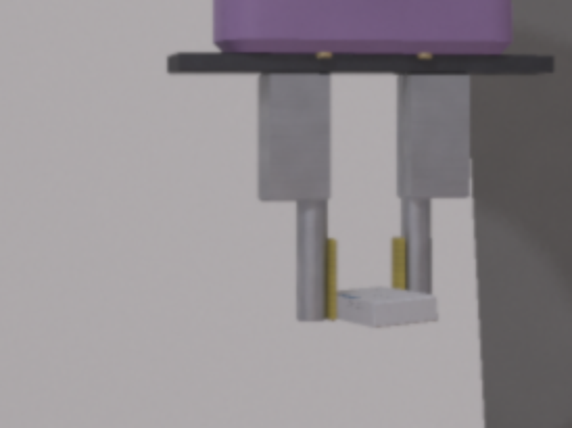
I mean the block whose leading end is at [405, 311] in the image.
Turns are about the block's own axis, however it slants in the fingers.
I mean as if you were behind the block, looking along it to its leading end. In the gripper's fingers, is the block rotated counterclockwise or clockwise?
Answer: clockwise

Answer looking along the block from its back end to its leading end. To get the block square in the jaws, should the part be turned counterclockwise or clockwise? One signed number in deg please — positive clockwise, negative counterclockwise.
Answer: -4

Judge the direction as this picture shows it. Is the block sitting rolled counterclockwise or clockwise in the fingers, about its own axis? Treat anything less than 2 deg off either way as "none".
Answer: counterclockwise
